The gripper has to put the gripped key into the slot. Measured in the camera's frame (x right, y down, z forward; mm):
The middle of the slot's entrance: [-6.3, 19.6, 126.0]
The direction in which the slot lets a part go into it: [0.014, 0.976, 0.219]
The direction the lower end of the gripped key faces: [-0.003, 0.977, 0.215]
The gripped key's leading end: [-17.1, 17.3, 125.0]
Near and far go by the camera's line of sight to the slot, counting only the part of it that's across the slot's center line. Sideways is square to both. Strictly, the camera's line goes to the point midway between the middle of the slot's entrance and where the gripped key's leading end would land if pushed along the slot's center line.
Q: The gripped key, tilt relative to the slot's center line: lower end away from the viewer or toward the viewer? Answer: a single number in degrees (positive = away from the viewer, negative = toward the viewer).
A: -0.1

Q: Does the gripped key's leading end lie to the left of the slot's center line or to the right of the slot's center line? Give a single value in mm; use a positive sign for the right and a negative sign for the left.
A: -10.7

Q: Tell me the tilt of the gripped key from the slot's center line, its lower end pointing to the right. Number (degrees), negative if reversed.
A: -1.0
